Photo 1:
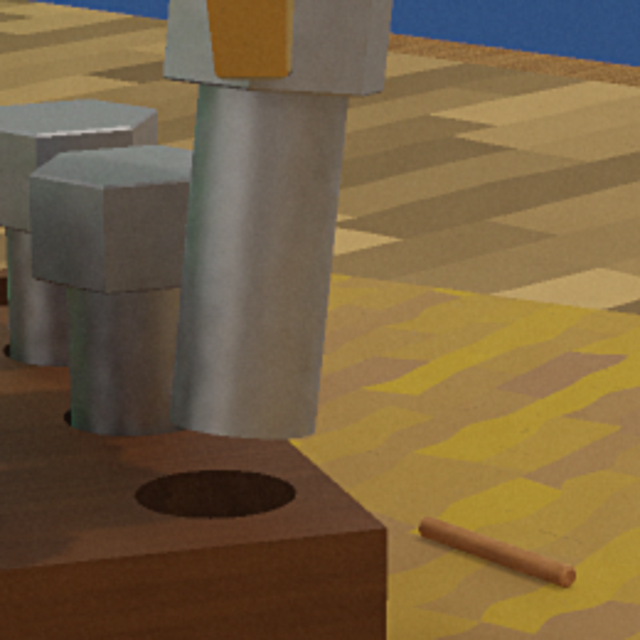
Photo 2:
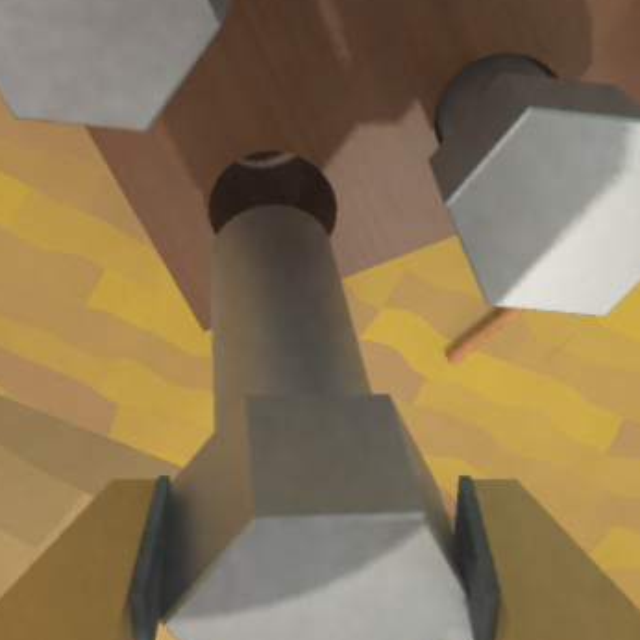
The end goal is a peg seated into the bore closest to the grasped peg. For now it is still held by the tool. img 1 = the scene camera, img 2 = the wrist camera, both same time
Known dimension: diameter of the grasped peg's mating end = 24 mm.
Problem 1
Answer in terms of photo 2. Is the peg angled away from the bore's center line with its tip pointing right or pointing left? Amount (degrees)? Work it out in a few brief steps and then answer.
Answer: Tip at [271, 257]
50 mm back along its center line: [300, 455]
If it were straight, that would be at [253, 433]
The difference has a component of 49.6 px right
At about 7.19 px/mm, that's 49.6 / 7.19 = 6.9 mm
Its back end leans asin(6.9 / 50) = 8° that way, so its tip points left
Final answer: Left, 8 degrees
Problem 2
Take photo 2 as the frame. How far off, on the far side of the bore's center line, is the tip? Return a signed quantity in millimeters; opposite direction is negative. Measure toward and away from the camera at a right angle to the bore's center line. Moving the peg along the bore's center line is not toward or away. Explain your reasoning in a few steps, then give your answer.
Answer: Photo 2: tip at [271, 257], bore at [272, 211]
Photo 1: tip at [242, 425], bore at [215, 493]
Let g be the gap along the axis, d the offset away from photo 2's camera, and s the offset to the right in photo 2
s ≈ 0.8 mm
In photo 2 it looks 9.1 mm out along the axis: 0.43 g + 0.9 d = 9.1
In photo 1 it looks 11.1 mm out along the axis: 0.95 g - 0.07 d + 0.29 s = 11.1
Solving: g = 11.8 mm, d = 4.5 mm
Final answer: 4.5
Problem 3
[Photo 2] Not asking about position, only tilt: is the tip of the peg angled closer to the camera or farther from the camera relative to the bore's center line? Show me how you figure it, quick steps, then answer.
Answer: If it were straight, the peg would be seen about 29° from end-on
It's seen about 34° from end-on
Its back end leans 34 - 29 = 5° farther from the camera, so its tip points closer to the camera
Final answer: Closer
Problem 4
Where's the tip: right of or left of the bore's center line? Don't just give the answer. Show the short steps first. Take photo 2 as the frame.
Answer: Tip at [271, 257], bore at [272, 211]
Gap along the axis ≈ 11.8 mm
Pushed straight in, it lands at [274, 230]
Its miss has a component of 3.7 px right
Scale that way ≈ 4.79 px/mm
Offset = 3.7 / 4.79 = 0.8 mm
Final answer: Right
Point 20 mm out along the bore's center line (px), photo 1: [213, 376]
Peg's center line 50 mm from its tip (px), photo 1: [271, 116]
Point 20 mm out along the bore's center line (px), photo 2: [267, 257]
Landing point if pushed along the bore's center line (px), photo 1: [242, 493]
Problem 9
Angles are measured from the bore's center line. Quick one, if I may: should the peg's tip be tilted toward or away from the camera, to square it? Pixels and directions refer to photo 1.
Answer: Away
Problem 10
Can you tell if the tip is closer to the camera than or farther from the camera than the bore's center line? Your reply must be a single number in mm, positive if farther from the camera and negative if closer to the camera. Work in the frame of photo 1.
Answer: -0.4
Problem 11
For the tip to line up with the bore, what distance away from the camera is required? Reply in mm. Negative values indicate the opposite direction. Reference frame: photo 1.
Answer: 0.4
